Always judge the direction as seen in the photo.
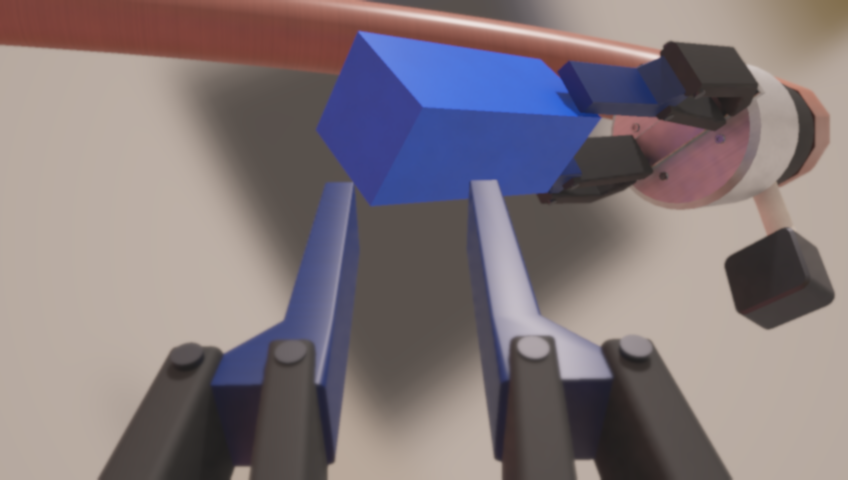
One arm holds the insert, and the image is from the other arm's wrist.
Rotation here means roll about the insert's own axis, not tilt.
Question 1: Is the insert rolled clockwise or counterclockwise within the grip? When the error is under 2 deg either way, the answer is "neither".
Counterclockwise
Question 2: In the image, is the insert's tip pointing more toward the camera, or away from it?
Toward
